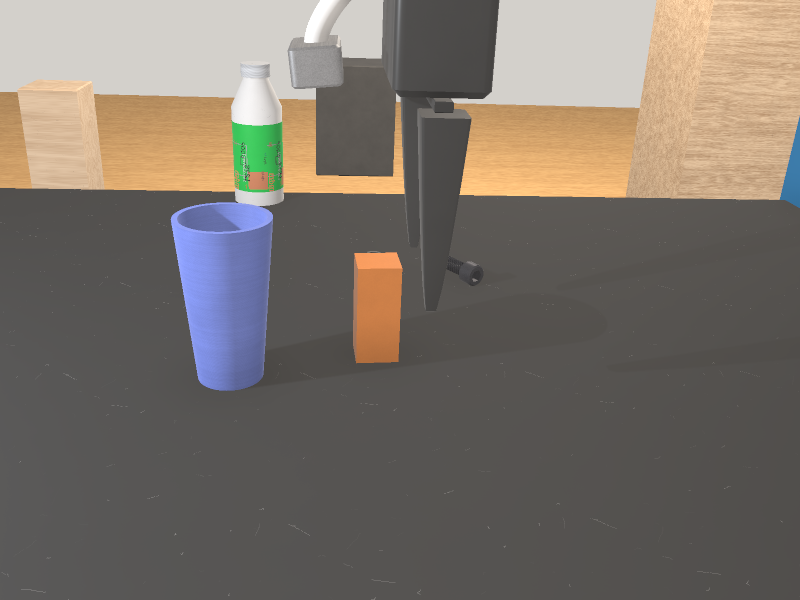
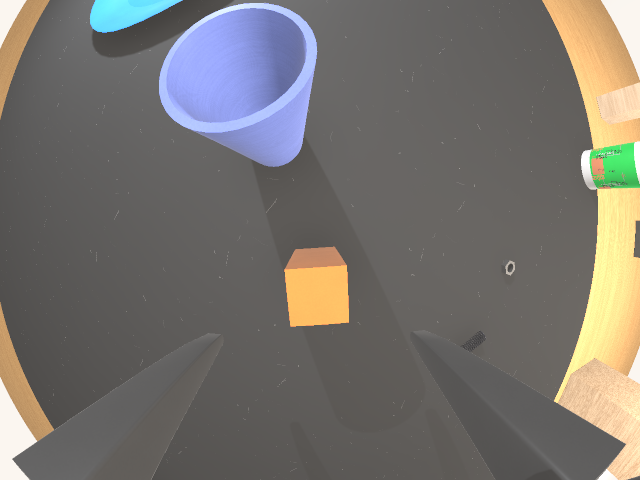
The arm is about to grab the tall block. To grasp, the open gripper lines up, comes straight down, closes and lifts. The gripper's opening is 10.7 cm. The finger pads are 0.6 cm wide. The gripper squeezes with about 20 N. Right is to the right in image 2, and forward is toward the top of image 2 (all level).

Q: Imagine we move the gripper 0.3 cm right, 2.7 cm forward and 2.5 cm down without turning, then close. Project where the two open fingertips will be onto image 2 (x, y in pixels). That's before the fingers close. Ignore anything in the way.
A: (235, 281) and (404, 279)

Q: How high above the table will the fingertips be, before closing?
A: 3.5 cm

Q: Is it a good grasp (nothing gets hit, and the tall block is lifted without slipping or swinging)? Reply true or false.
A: true

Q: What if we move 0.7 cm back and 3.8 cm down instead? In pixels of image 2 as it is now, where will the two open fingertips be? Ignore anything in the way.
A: (241, 323) and (390, 320)

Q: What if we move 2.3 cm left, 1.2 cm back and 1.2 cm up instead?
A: (183, 360) and (374, 367)

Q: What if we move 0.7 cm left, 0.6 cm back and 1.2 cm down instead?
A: (221, 336) and (392, 335)

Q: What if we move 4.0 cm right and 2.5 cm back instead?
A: (293, 376) and (459, 360)
